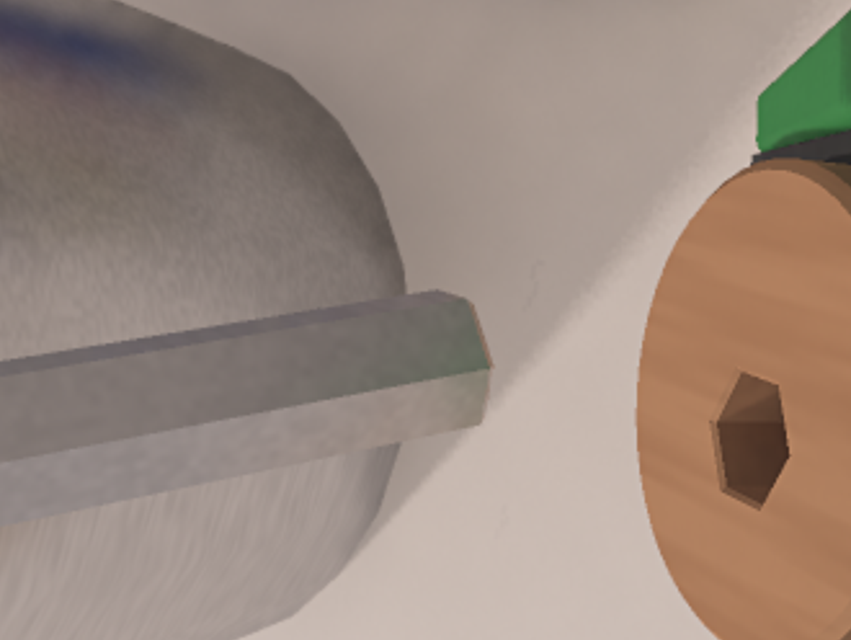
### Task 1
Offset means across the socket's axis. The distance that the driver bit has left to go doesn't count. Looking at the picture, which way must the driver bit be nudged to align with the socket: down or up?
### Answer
Down
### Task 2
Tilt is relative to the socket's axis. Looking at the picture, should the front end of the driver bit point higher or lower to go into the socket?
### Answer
lower
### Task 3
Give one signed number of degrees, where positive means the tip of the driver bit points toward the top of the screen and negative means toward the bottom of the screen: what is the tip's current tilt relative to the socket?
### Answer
12
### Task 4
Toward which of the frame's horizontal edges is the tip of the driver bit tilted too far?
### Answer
Toward the top edge
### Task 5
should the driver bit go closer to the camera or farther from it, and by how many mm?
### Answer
farther from the camera, 1 mm
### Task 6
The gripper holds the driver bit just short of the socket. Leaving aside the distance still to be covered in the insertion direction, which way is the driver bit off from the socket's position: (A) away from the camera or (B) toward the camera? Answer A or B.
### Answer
B
